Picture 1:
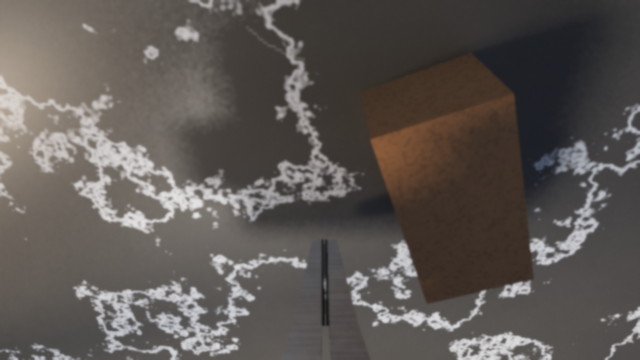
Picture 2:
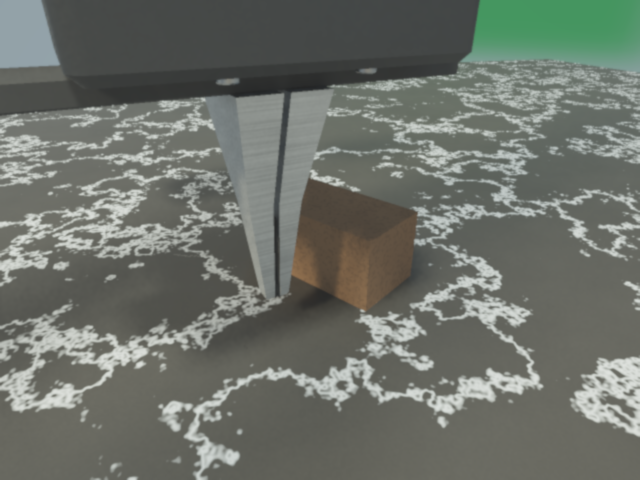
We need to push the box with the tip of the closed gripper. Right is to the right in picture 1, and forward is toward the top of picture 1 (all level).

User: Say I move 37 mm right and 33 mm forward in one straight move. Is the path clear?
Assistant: No
